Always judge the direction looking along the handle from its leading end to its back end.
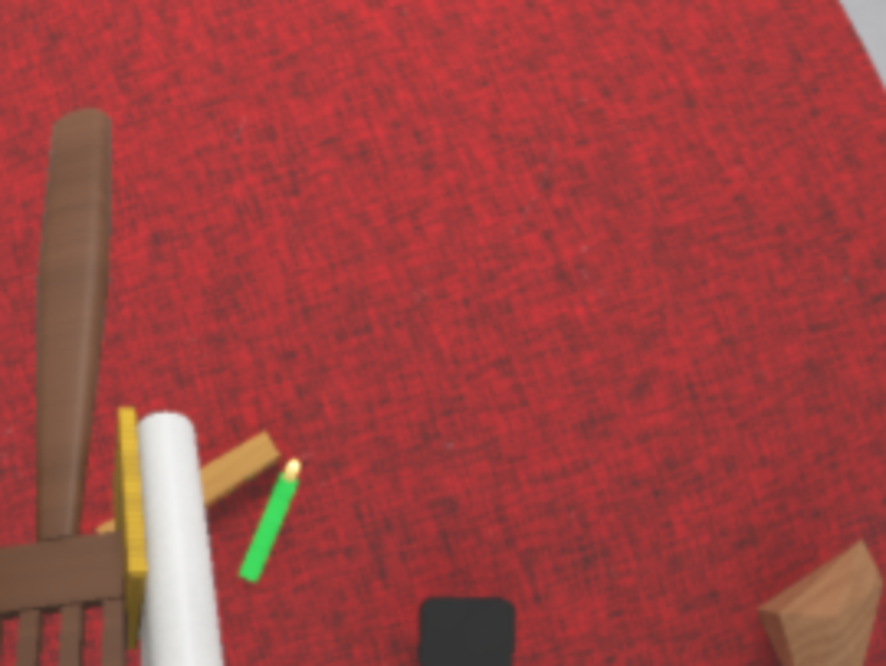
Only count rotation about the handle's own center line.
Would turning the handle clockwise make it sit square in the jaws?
No
